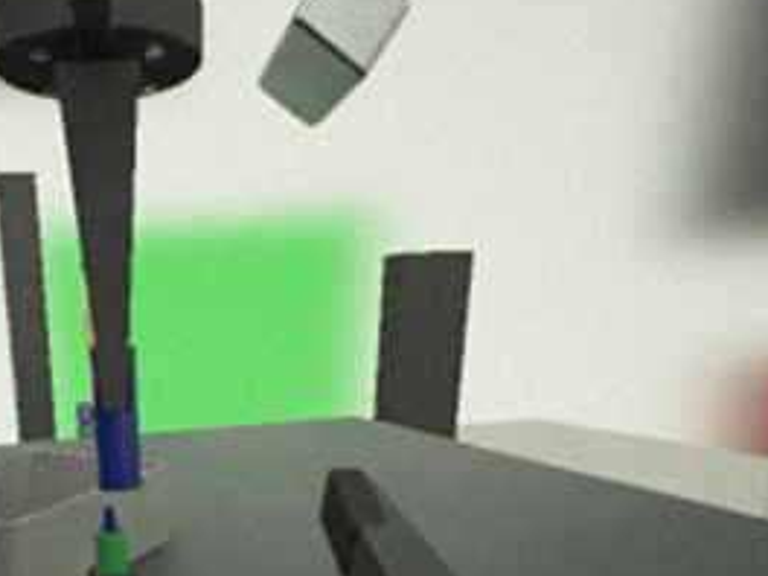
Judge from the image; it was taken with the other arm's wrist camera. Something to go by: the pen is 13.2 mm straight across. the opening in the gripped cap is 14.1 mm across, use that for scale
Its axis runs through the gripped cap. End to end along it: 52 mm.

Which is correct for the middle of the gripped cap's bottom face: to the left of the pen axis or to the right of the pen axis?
right

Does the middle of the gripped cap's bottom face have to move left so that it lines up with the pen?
yes

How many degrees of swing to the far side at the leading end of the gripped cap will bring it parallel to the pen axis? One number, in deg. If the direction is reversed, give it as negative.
+3

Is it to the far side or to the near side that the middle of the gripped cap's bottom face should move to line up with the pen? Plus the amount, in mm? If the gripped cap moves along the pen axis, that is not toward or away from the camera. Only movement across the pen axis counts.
Can't tell exactly from this view: probably between 2.0 mm to the near side and 15.0 mm to the far side. I'd look again from closer, or from another side.

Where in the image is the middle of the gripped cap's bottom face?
(120, 487)

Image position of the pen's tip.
(108, 505)

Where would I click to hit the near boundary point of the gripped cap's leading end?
(120, 491)

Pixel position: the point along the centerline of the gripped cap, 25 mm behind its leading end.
(116, 421)

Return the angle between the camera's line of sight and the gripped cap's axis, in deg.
78°

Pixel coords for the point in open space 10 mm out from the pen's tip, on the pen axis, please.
(107, 480)

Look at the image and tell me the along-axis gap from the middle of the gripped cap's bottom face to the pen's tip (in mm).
7.2 mm

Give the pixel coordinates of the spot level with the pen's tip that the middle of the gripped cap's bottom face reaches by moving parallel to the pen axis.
(121, 505)
